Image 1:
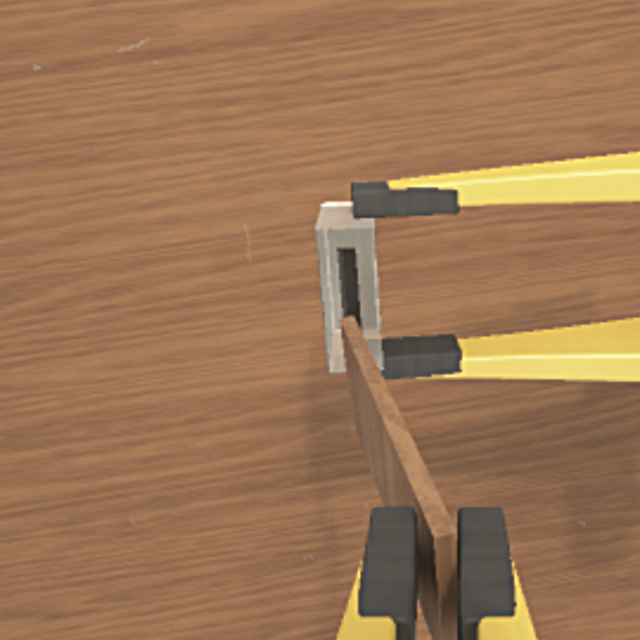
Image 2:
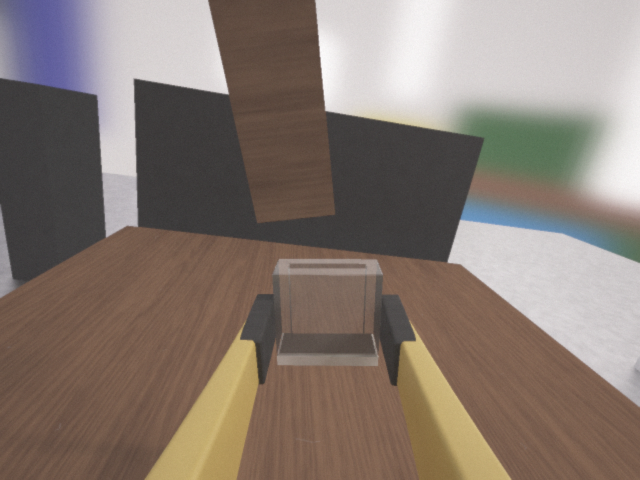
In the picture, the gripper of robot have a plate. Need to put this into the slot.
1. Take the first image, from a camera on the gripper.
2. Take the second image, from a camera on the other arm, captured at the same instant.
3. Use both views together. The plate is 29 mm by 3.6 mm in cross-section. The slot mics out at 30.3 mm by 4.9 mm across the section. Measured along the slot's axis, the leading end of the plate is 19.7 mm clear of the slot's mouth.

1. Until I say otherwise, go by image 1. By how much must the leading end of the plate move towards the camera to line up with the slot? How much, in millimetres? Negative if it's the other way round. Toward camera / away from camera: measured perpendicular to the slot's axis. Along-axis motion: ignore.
12

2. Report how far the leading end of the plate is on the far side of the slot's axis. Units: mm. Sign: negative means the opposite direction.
12

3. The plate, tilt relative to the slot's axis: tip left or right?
Left

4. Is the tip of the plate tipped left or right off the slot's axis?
Left

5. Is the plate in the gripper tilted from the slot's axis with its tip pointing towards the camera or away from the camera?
Towards

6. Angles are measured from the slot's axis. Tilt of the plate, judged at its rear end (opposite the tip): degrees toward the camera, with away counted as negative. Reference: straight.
-4°
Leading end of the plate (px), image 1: [352, 368]
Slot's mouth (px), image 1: [350, 302]
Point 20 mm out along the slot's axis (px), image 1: [349, 325]
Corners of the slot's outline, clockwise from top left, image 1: [337, 248], [355, 247], [363, 354], [345, 355]
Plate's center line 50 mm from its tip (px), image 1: [397, 478]
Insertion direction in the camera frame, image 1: [-0.11, -0.38, 0.92]
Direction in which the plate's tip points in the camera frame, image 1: [-0.29, -0.45, 0.85]
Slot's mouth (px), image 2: [327, 266]
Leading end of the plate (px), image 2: [296, 217]
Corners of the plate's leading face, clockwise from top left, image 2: [258, 219], [334, 211], [335, 214], [257, 223]
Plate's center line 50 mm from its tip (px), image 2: [272, 65]
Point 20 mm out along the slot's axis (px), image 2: [327, 216]
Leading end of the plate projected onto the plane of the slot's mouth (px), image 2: [297, 266]
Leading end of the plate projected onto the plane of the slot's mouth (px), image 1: [353, 342]

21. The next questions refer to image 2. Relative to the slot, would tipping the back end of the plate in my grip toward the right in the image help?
Yes

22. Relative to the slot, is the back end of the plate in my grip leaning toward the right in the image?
No
